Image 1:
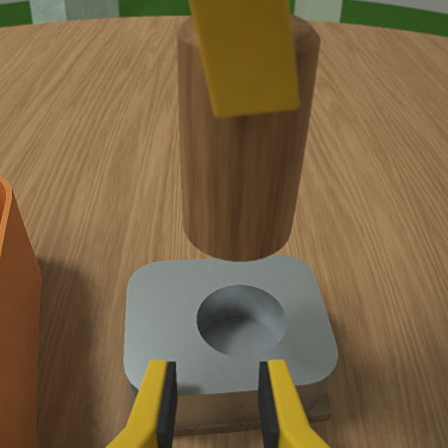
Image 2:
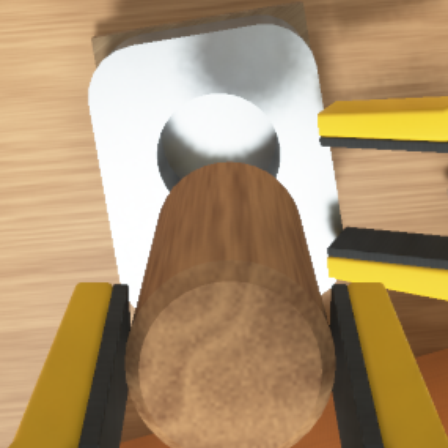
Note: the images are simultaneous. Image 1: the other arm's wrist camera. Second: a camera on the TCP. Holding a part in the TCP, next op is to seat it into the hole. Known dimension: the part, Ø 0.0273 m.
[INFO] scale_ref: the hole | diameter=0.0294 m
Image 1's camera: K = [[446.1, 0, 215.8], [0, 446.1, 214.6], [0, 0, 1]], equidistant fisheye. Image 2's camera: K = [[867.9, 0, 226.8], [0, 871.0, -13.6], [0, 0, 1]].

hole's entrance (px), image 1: (241, 319)
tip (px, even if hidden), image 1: (237, 227)
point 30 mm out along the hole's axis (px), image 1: (248, 255)
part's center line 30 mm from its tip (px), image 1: (243, 123)
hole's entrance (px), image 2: (218, 155)
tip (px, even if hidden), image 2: (229, 231)
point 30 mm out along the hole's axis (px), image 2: (217, 192)
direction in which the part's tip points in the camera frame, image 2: [0.00, -0.06, 1.00]
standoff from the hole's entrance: 4.23 cm
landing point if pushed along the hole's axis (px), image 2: (228, 170)
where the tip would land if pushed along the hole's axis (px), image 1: (230, 324)

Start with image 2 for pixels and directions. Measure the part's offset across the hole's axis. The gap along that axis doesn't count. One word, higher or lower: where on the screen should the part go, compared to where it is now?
higher

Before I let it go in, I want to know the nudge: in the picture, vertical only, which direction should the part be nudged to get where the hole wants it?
Up

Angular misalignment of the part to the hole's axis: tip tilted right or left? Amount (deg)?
0 degrees
